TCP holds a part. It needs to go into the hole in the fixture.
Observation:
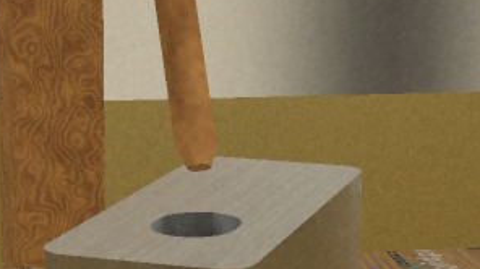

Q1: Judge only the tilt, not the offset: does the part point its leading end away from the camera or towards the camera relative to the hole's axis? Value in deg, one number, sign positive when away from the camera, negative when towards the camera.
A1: -25
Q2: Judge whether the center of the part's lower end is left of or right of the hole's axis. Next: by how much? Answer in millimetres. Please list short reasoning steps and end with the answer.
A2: Leading end at x=199, y=167, hole at x=196, y=224
Gap along the axis ≈ 9.9 mm
Pushed straight in, it lands at x=199, y=228
Its miss has a component of 2.9 px right
Scale that way ≈ 6.26 px/mm
Offset = 2.9 / 6.26 = 0.5 mm
So: right, 0.5 mm
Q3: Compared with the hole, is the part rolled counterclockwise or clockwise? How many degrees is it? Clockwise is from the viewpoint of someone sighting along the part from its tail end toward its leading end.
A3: counterclockwise, 4 degrees
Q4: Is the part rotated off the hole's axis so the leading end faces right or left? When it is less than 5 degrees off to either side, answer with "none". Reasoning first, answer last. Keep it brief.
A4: Leading end at x=199, y=167
20 mm back along its center line: x=182, y=47
If it were straight, that would be at x=199, y=41
The difference has a component of 17.7 px left
At about 6.33 px/mm, that's 17.7 / 6.33 = 2.8 mm
Its tail end leans asin(2.8 / 20) = 8° that way, so its leading end points right
So: right
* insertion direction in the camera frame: [-0.01, 0.98, 0.18]
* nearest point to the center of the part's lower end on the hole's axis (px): x=196, y=163
